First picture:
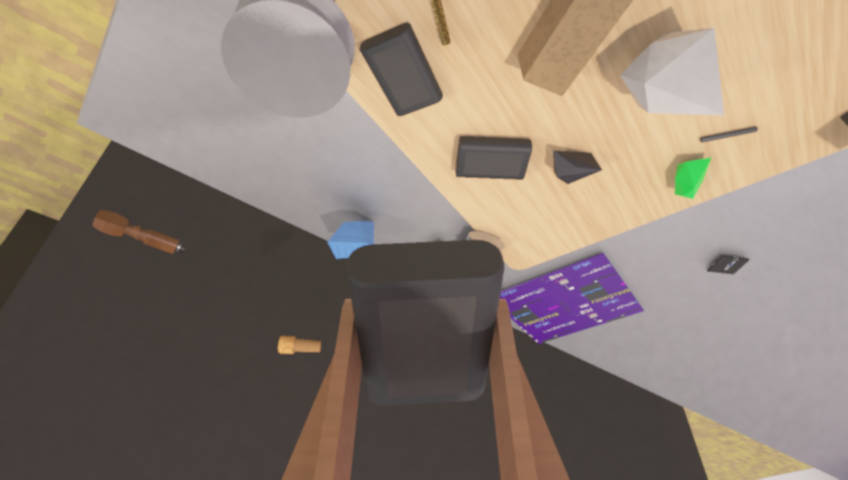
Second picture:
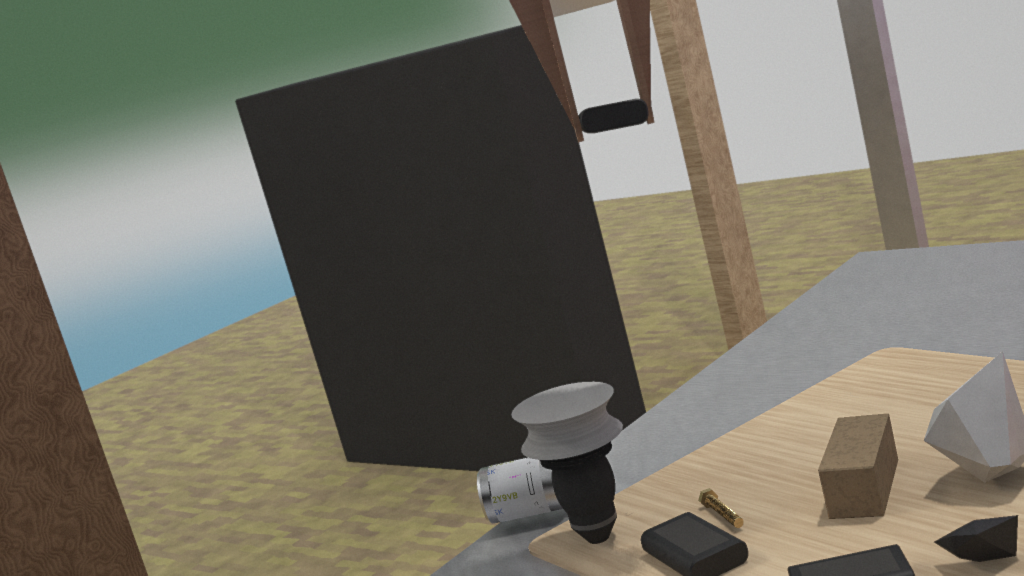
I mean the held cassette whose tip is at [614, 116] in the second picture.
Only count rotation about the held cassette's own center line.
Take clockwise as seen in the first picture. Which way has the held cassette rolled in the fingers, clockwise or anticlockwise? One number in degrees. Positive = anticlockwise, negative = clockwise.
4
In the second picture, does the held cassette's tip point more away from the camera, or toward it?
toward
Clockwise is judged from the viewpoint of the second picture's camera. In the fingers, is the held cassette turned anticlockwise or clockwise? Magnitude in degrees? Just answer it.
4° clockwise
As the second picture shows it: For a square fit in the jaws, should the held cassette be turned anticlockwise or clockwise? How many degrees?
4° anticlockwise
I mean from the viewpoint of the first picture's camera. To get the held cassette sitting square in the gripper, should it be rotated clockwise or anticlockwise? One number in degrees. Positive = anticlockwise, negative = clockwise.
-4
